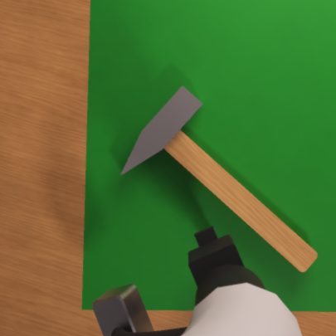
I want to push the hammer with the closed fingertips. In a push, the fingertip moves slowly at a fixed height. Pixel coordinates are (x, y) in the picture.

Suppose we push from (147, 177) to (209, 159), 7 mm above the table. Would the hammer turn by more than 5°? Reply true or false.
true
